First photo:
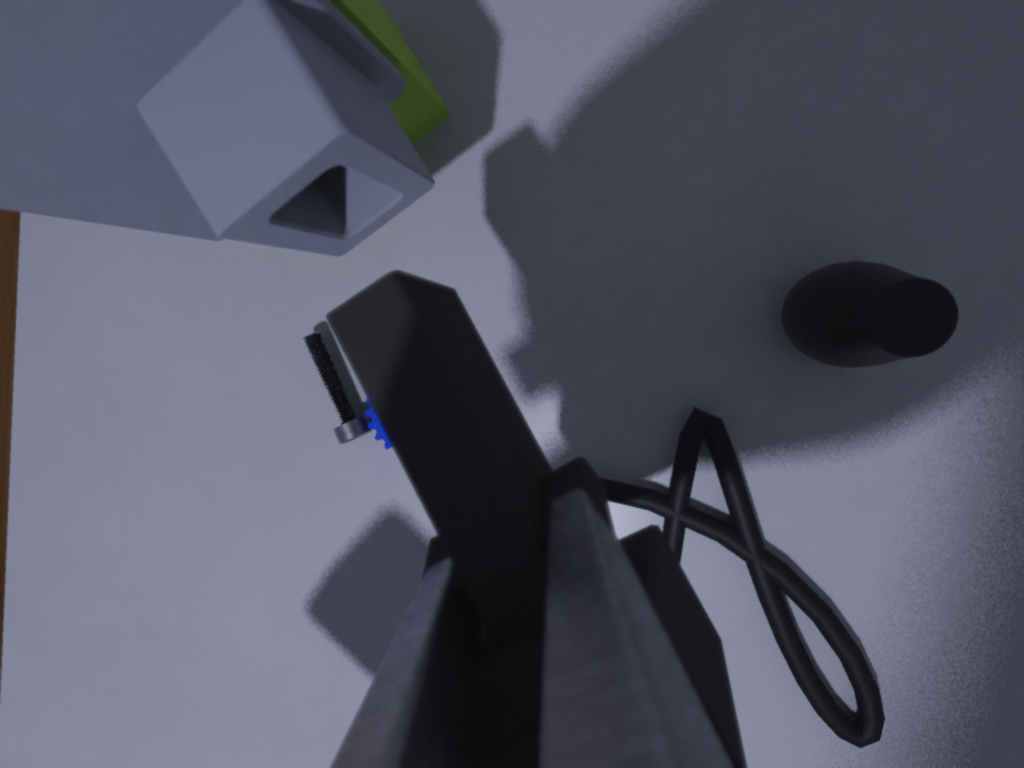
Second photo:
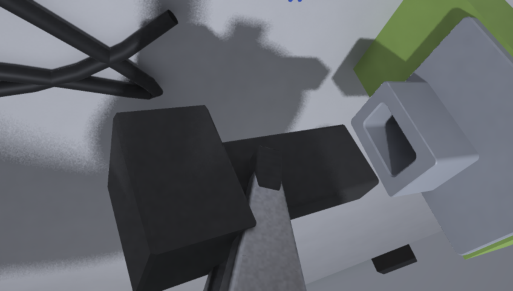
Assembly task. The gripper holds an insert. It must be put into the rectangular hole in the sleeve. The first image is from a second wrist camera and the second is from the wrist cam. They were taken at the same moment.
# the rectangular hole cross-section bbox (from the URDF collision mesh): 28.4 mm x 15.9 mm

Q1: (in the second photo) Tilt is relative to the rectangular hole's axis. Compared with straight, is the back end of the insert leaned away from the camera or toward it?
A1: Toward the camera
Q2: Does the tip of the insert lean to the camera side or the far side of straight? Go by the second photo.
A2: It leans to the far side, by 5°.
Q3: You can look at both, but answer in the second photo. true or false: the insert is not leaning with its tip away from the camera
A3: false
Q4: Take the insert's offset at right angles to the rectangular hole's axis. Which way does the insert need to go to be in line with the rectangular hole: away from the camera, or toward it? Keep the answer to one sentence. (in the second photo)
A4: It needs to go away from the camera.
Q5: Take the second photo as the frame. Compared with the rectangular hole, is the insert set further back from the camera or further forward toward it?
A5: Further forward
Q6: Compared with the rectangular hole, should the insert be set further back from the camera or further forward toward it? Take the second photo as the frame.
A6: Further back
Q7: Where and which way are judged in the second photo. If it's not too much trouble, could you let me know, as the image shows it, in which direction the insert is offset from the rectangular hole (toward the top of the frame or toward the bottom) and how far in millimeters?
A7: Toward the bottom of the frame, 7 mm
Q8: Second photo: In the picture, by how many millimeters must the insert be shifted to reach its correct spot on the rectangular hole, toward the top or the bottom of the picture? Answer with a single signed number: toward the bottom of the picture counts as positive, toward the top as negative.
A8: -7 mm
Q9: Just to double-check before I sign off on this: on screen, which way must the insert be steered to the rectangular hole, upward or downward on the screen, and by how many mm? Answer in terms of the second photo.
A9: Upward, 7 mm
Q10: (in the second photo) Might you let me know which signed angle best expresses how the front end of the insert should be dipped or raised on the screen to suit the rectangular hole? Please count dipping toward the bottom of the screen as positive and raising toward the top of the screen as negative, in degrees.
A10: +5°
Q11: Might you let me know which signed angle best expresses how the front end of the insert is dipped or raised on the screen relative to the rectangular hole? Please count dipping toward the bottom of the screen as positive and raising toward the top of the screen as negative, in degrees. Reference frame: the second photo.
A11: -5°
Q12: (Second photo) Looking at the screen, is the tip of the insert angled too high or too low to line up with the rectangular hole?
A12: Too high
